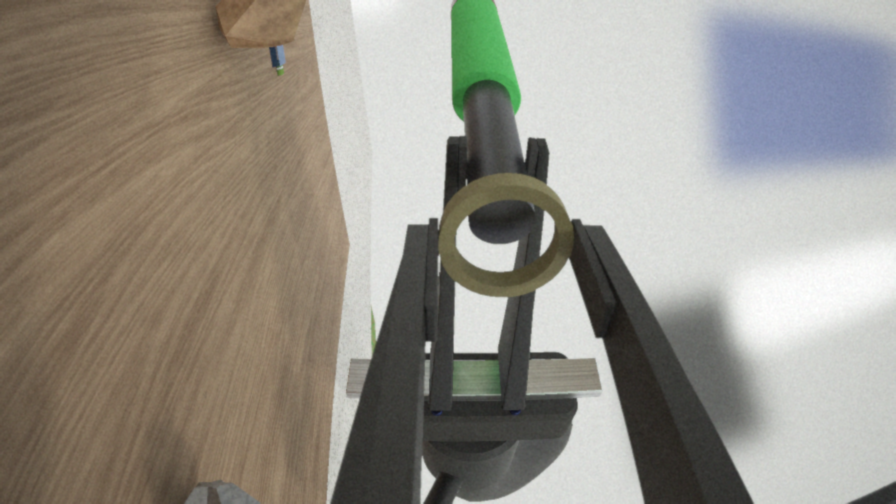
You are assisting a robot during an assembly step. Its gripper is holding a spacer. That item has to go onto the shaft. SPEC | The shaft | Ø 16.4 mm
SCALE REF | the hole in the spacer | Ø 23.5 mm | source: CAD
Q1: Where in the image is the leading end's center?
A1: [504, 231]
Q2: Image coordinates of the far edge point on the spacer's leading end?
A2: [510, 281]
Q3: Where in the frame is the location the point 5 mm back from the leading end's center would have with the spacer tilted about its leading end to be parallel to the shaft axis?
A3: [506, 247]
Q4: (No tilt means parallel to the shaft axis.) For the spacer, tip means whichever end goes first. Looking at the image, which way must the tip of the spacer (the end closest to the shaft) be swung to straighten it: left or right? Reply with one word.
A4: right
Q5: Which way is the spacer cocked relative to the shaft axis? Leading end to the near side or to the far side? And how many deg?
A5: far side, 11 degrees
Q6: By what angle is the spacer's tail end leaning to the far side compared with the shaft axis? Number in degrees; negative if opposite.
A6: -11
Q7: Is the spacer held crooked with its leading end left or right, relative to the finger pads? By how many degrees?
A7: 0 degrees
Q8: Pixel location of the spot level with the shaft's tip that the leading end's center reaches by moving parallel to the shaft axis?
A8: [502, 214]
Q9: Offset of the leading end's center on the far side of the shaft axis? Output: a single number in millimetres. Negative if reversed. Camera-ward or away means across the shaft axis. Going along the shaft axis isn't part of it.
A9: -2.2
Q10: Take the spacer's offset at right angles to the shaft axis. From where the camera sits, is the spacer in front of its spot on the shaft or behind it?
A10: in front
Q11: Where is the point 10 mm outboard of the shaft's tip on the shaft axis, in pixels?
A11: [505, 251]
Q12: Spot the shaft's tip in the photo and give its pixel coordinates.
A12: [502, 221]
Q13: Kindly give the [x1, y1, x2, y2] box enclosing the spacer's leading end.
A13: [439, 172, 568, 281]
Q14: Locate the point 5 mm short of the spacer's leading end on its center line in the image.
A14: [506, 243]
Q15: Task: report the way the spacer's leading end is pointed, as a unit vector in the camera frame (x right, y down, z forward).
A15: [0.00, -0.57, 0.82]
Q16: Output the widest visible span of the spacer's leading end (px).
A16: 130 px
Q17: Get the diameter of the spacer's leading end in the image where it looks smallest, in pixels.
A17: 108 px
